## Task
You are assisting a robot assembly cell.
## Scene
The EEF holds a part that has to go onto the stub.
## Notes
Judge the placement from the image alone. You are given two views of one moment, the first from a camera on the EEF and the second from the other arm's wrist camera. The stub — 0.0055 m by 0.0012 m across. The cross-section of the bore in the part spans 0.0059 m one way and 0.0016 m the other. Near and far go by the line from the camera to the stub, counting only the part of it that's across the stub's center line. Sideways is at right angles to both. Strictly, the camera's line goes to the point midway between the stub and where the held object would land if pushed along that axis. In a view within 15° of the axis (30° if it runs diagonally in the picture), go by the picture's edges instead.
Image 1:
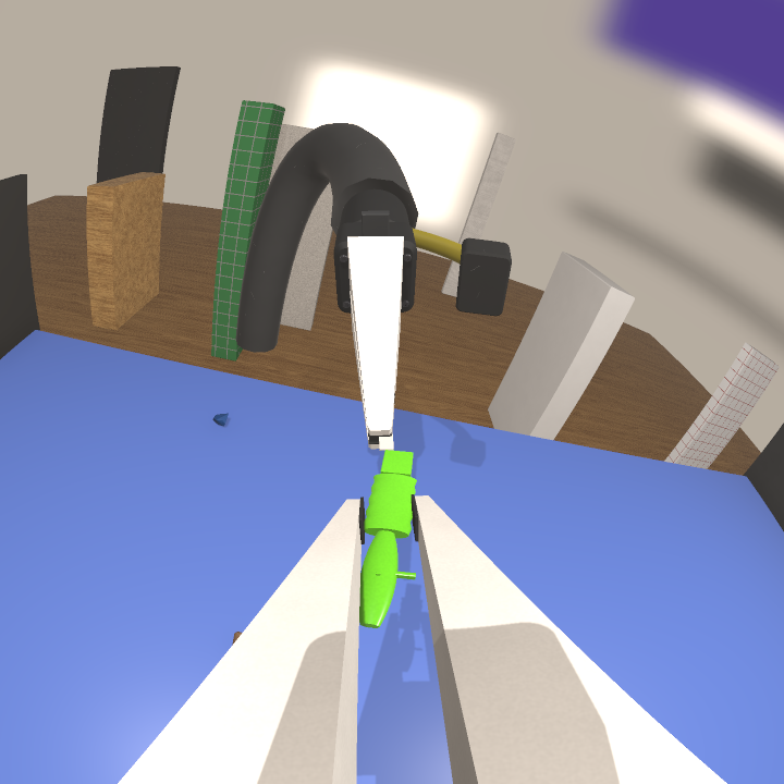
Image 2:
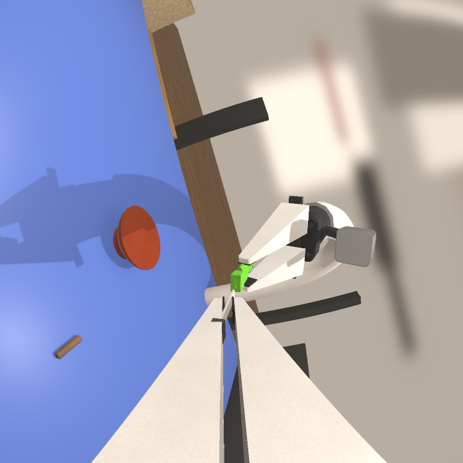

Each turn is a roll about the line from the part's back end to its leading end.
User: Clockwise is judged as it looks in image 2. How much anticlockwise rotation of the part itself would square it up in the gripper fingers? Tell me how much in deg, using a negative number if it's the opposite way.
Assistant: -3
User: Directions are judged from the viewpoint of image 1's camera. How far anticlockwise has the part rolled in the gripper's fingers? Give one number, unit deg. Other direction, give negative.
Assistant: -3
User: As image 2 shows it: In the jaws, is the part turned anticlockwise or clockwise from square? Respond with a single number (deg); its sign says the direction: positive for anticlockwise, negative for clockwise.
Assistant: 3
